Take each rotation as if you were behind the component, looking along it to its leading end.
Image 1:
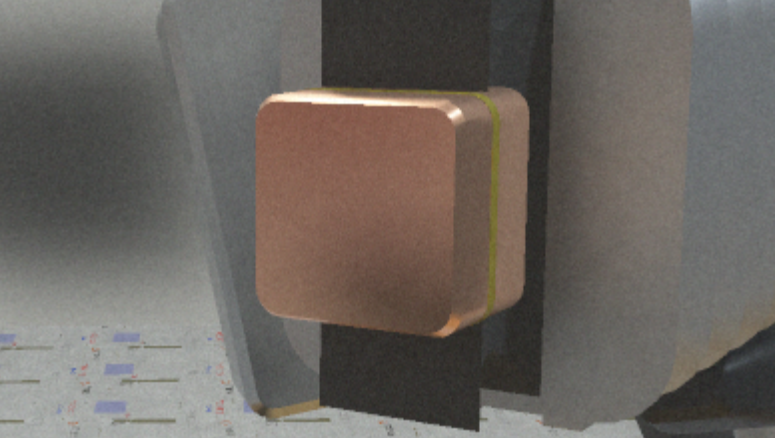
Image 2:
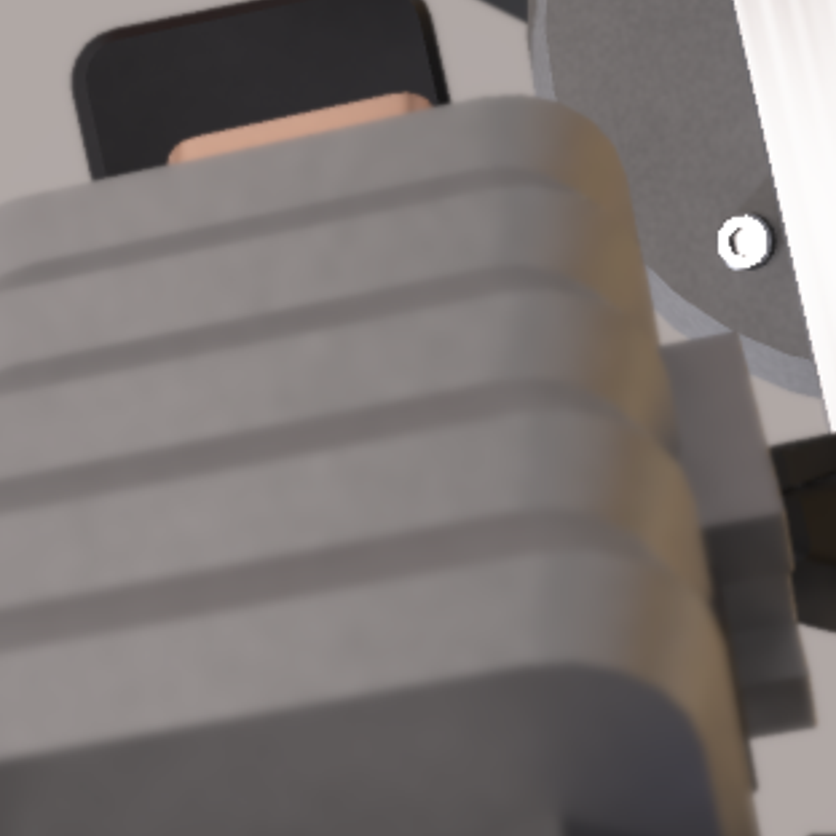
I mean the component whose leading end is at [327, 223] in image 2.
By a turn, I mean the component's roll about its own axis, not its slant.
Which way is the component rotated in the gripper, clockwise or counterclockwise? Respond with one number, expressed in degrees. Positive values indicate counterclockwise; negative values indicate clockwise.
14

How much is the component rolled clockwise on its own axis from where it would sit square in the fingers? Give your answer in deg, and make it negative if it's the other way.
-14
